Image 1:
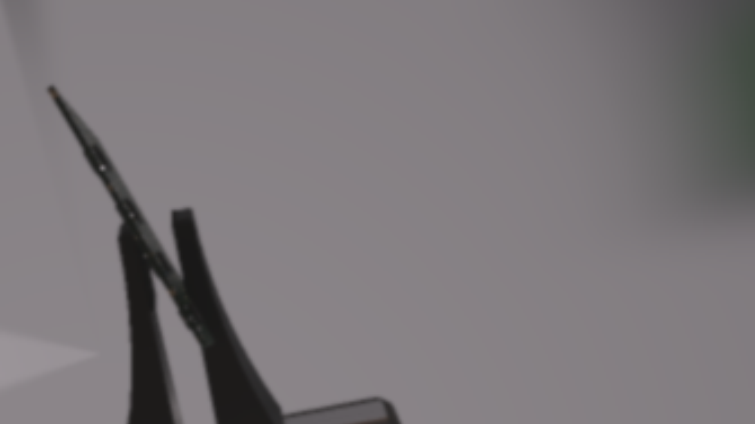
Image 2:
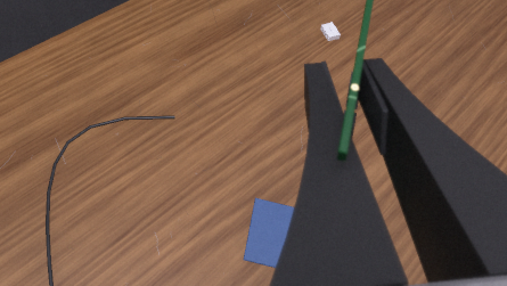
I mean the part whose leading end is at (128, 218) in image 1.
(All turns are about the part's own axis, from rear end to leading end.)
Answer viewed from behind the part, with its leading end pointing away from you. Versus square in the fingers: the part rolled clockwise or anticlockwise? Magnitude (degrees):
20 degrees clockwise
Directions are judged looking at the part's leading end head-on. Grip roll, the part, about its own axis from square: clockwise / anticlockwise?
Anticlockwise
